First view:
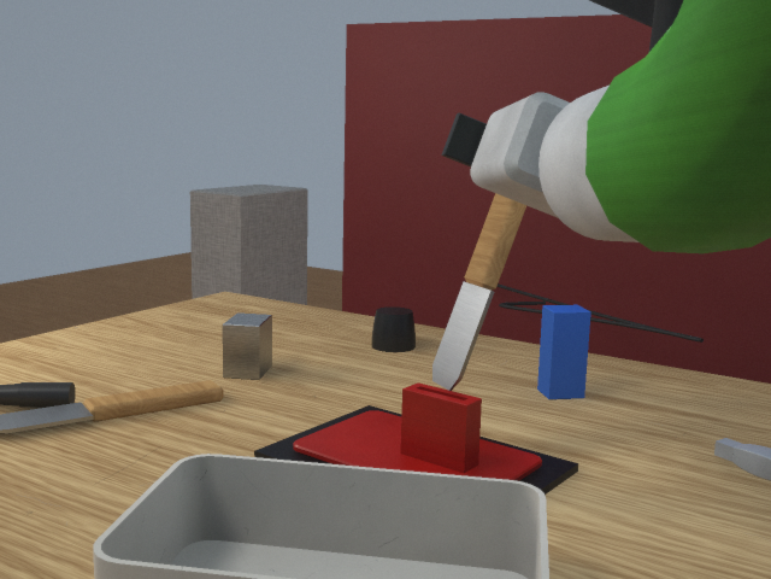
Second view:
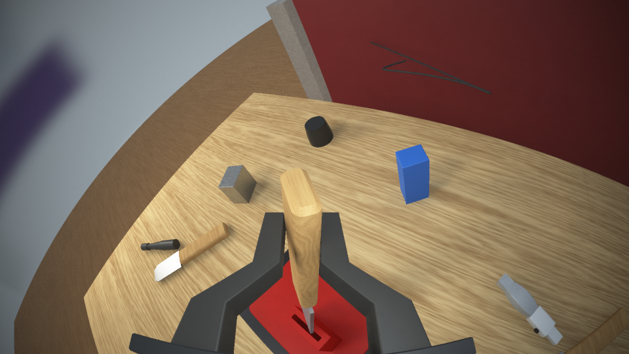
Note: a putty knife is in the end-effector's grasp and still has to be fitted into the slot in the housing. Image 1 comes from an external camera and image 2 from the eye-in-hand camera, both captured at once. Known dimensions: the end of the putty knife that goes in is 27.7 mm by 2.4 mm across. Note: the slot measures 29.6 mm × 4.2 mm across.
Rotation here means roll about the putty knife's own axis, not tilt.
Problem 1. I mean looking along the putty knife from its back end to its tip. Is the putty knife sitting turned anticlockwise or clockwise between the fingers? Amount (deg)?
17.2° anticlockwise
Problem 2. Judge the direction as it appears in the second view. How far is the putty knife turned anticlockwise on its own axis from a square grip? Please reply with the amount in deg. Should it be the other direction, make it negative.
17.2
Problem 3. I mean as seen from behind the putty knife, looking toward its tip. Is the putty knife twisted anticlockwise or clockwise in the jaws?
Anticlockwise
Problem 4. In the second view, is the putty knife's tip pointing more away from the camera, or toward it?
Away
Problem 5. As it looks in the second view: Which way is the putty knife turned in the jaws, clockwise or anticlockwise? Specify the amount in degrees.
17.2° anticlockwise
